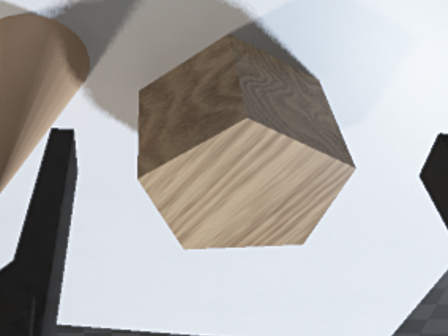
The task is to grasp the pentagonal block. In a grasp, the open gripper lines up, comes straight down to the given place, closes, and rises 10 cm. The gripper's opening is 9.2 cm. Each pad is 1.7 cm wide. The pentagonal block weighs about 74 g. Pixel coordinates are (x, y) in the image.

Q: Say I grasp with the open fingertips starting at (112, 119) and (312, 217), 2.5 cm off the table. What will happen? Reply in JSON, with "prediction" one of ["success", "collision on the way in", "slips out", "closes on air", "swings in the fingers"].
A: {"prediction": "success"}
